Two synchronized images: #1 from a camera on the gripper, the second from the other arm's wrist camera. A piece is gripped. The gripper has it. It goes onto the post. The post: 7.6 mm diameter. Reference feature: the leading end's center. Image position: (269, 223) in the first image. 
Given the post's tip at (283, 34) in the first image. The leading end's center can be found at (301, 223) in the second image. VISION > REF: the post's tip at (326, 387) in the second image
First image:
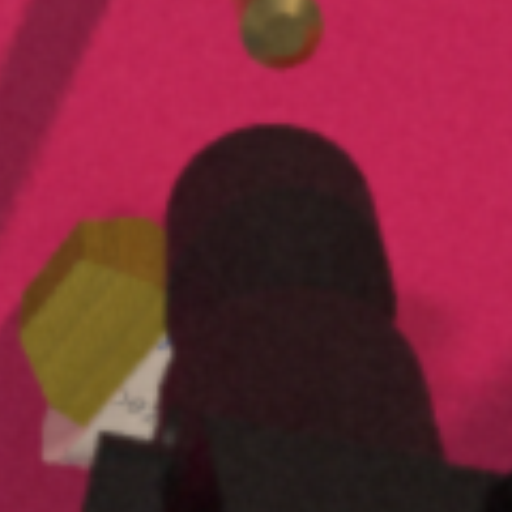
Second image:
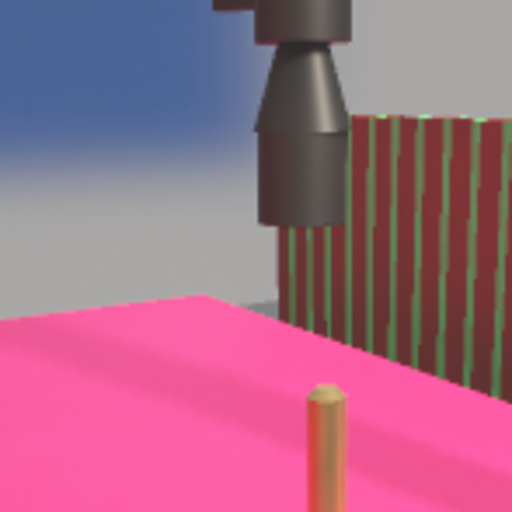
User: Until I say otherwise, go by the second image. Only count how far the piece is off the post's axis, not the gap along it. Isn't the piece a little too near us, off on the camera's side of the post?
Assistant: No

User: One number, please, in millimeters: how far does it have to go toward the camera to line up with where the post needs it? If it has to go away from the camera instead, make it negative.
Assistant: +5.4 mm

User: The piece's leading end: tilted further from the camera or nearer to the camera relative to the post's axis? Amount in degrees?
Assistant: Nearer, 2°

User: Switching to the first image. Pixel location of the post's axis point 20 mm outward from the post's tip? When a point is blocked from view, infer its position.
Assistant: (305, 106)

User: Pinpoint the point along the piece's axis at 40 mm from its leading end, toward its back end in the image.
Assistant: (298, 472)

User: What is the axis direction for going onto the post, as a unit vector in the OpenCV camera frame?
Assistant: [0.00, -0.51, 0.86]

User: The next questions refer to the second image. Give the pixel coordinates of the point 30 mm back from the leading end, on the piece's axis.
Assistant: (302, 54)

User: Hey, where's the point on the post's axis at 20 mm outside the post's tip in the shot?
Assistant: (325, 282)

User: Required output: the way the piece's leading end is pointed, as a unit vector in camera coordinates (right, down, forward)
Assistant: [0.01, 0.96, 0.27]

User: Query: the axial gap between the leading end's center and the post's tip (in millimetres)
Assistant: 30.2 mm

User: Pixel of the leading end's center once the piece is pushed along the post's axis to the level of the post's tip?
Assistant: (303, 379)

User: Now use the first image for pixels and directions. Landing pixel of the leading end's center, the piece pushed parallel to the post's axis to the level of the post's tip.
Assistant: (241, 99)
